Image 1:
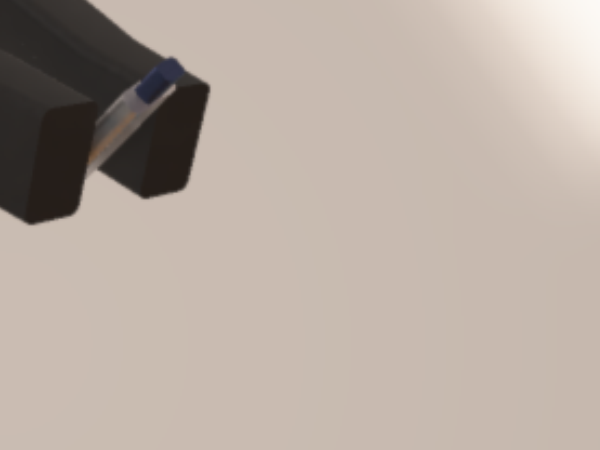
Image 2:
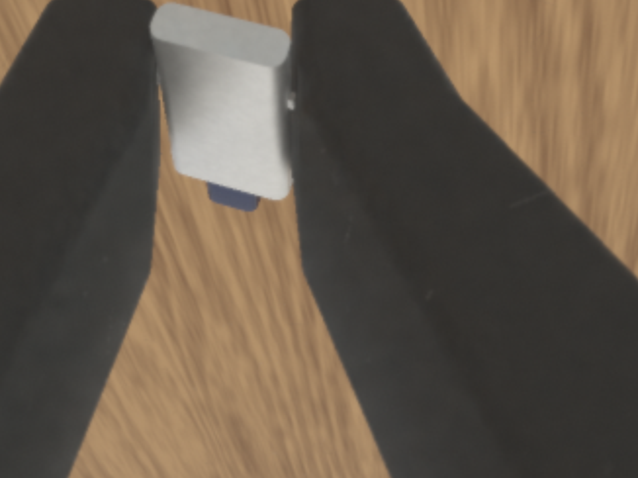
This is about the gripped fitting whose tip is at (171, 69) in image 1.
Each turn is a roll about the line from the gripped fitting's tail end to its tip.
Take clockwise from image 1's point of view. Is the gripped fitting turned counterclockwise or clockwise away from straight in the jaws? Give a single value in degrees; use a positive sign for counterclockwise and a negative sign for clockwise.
18.4
